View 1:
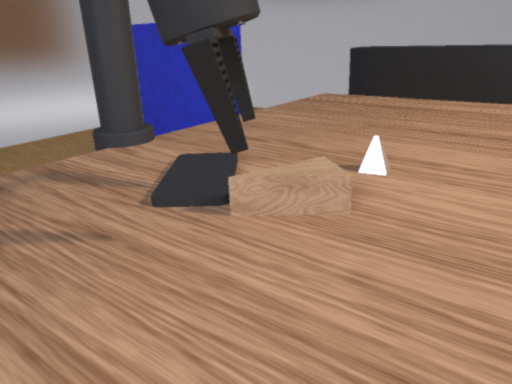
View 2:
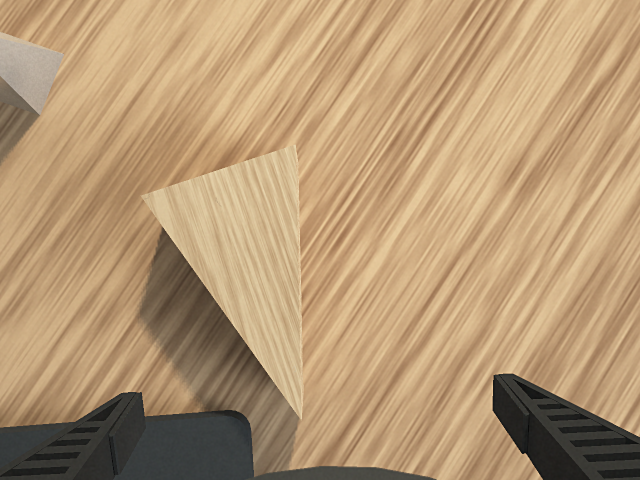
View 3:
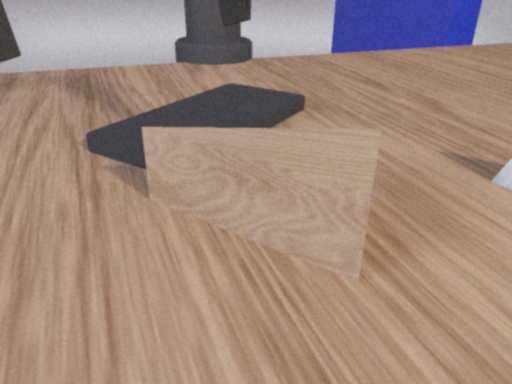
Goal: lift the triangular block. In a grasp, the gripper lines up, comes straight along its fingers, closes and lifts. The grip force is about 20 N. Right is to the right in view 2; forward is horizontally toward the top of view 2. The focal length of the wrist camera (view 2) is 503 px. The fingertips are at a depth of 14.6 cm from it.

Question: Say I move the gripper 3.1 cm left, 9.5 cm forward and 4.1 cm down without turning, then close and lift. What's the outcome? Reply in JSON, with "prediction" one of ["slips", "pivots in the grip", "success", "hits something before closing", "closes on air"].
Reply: {"prediction": "closes on air"}

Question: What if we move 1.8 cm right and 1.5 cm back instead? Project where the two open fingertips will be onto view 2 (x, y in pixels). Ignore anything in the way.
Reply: (207, 462) and (556, 444)

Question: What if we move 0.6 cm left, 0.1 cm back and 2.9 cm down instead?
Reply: (153, 389) and (444, 374)

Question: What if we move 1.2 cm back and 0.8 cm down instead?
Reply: (152, 444) and (484, 427)

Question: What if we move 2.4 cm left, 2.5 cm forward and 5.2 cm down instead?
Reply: (129, 308) and (385, 296)

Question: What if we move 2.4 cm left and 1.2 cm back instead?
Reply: (57, 453) and (409, 435)

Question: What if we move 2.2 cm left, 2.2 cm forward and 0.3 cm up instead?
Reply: (64, 334) and (418, 317)

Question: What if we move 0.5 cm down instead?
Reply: (150, 404) and (486, 387)

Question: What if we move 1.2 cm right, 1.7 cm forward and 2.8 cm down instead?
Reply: (208, 335) and (498, 322)
